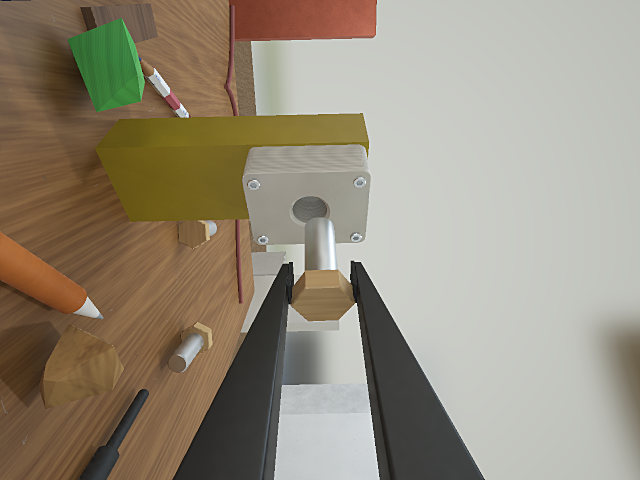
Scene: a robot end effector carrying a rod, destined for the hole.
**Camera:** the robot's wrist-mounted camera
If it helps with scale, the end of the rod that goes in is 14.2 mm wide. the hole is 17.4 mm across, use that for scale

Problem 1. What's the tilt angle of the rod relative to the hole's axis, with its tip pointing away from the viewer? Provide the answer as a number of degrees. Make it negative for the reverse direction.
0
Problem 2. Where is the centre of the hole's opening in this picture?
(309, 212)
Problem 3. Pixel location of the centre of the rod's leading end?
(319, 227)
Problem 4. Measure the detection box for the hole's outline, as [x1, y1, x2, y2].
[292, 198, 326, 225]
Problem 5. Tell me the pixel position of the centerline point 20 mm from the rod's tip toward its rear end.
(320, 257)
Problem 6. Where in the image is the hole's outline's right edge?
(327, 212)
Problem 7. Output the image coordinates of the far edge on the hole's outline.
(310, 225)
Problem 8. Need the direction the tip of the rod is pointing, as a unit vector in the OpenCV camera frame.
[-0.03, -0.69, 0.72]
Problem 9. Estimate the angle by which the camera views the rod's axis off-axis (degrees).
42
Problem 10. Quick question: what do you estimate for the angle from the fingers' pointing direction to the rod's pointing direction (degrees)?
11
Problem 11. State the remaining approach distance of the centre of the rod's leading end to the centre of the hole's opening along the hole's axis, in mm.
11.3 mm
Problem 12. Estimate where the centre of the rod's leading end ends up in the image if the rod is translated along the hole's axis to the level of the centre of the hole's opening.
(318, 212)
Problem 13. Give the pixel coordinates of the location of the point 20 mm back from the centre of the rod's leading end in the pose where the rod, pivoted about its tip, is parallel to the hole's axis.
(319, 257)
